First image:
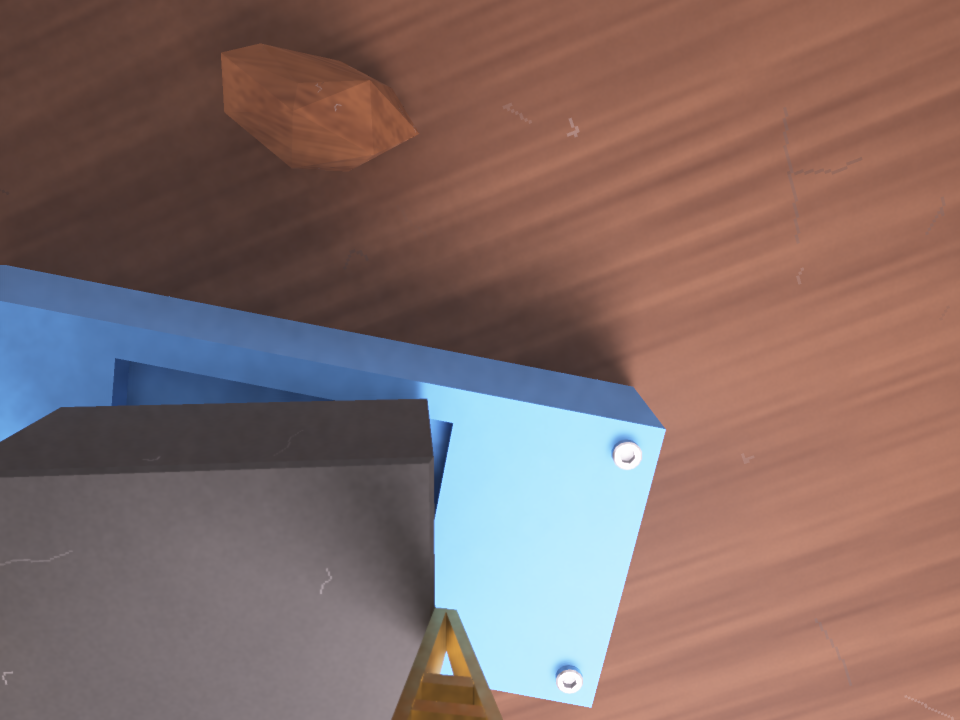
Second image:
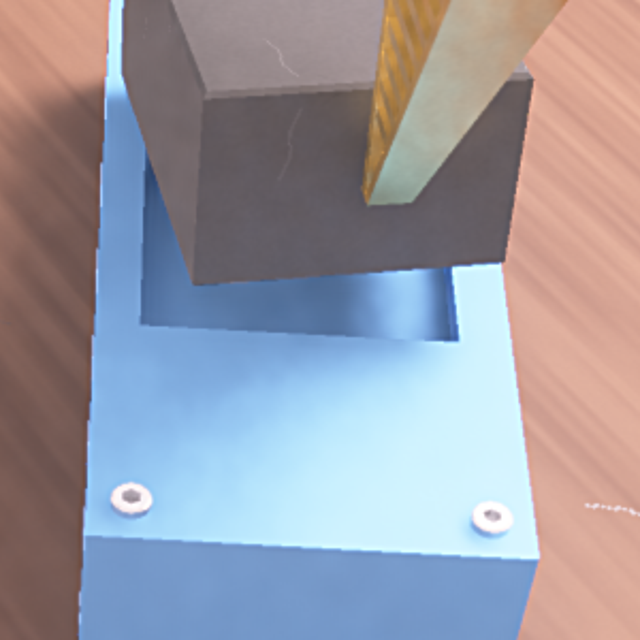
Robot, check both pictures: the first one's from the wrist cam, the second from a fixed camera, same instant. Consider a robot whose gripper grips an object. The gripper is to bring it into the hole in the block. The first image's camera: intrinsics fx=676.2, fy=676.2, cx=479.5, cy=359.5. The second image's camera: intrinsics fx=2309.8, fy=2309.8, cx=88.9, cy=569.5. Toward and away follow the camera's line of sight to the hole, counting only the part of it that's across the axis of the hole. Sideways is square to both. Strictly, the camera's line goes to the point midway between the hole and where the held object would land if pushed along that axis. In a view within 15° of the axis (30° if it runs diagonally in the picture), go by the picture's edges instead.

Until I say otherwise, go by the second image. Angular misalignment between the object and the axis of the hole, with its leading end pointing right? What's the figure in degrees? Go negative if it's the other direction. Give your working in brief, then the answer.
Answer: Leading end at (301, 165)
20 mm back along its center line: (312, 35)
If it were straight, that would be at (317, 45)
The difference has a component of 6.1 px left
At about 7.51 px/mm, that's 6.1 / 7.51 = 0.8 mm
Its rear end leans asin(0.8 / 20) = 2° that way, so its leading end points right
Answer: +2
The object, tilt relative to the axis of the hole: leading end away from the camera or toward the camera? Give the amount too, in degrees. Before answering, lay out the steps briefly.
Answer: If it were straight, the object would be seen about 53° from end-on
It's seen about 60° from end-on
Its rear end leans 60 - 53 = 7° away from the camera, so its leading end points toward the camera
Answer: toward, 7°
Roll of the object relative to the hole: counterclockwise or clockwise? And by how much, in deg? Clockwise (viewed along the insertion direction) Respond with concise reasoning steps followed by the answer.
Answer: Across its leading end, its midline runs from (158, 175) to (441, 156)
Matched to the hole, that would run from (156, 161) to (446, 170)
So it's rolled about 11° counterclockwise
Answer: counterclockwise, 11°
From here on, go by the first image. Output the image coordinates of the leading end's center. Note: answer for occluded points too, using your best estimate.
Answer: (258, 521)
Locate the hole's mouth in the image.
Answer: (269, 506)
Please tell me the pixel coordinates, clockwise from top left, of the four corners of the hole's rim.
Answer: (115, 358), (453, 423), (411, 641), (98, 583)
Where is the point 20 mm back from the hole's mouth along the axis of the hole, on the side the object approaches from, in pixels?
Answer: (224, 564)
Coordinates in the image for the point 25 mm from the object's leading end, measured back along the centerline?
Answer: (218, 607)
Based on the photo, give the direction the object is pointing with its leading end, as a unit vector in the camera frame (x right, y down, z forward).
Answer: [-0.10, -0.22, 0.97]
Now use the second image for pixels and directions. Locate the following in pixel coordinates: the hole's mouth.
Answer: (294, 197)
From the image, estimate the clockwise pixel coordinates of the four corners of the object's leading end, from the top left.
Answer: (125, 78), (391, 62), (497, 264), (196, 285)
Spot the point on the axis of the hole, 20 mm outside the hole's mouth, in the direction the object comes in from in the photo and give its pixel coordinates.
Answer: (310, 79)
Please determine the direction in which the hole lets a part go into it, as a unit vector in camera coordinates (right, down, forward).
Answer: [-0.04, 0.67, 0.74]
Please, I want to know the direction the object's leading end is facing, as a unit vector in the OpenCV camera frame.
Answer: [-0.02, 0.76, 0.65]
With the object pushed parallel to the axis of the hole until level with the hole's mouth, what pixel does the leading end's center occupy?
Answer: (296, 197)
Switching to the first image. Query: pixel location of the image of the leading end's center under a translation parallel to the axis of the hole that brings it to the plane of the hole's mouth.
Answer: (269, 507)
